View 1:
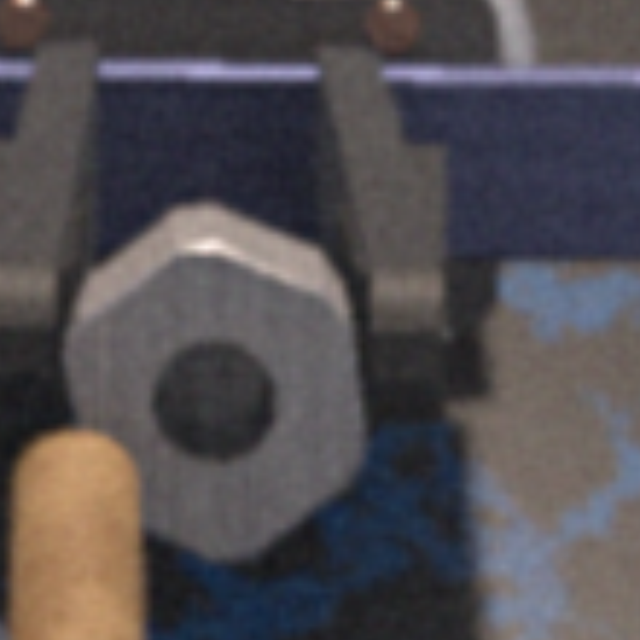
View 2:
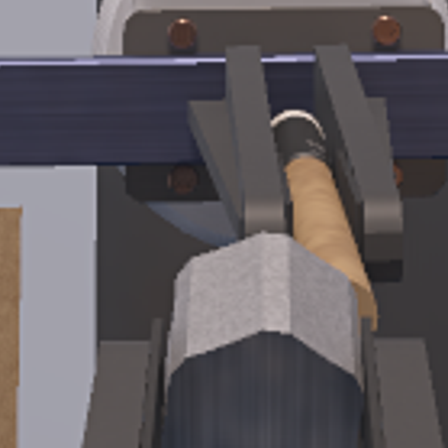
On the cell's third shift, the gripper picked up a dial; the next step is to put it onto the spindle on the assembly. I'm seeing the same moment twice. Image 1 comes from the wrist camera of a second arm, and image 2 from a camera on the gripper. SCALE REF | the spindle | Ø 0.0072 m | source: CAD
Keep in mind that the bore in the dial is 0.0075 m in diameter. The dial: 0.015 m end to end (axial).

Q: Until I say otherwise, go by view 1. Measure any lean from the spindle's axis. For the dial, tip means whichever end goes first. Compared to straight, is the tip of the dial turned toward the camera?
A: Yes
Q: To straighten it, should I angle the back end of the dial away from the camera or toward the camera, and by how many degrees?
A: Toward the camera, 20 degrees
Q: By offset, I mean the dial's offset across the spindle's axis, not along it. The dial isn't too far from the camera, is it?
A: No, it isn't.
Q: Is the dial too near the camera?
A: Yes
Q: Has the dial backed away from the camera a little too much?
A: No
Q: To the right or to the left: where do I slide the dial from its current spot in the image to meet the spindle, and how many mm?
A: To the left, 8 mm
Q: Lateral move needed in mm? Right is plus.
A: -8 mm
